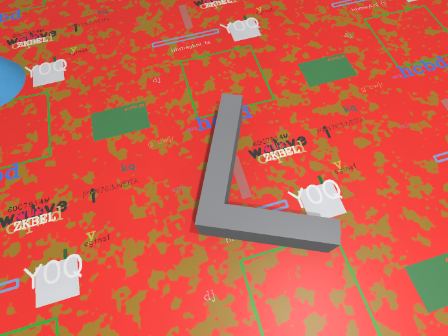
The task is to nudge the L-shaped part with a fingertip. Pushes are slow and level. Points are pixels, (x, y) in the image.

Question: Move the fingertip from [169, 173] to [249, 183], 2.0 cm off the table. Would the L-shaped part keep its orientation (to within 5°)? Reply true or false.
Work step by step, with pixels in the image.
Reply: In the image, it goes mostly right.
The center of mass is at [243, 188]. Projected to the push's height, it's at [243, 183].
The push's line passes through the center of mass.
Pushing right, through the center of mass, slides it with almost no turn.
Answer: true
